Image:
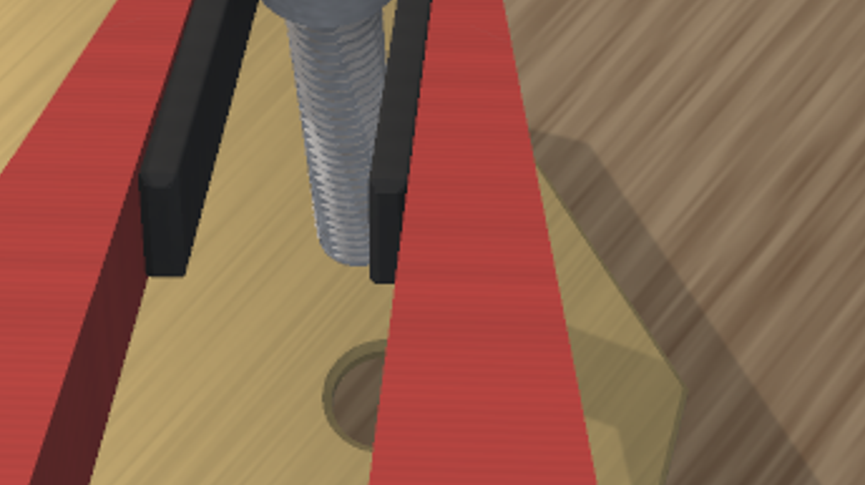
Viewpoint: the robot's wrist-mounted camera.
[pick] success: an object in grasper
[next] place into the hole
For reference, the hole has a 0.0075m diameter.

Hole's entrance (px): [383, 395]
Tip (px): [359, 231]
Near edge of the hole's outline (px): [389, 444]
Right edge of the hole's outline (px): [435, 388]
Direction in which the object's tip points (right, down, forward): [0.01, 0.59, 0.81]
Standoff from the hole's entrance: 8.4 mm
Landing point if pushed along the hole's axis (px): [365, 286]
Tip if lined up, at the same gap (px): [377, 344]
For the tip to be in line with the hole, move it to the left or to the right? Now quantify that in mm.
0.3 mm right
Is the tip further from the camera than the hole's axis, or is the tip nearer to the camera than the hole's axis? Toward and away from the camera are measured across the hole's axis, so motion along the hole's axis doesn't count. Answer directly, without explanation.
Further
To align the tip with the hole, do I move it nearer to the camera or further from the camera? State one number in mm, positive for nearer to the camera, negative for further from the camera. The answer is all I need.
8.7
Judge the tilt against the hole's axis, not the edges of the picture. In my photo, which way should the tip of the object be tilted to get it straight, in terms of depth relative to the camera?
Away from the camera
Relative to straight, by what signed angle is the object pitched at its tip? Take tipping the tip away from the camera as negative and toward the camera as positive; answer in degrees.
+2°
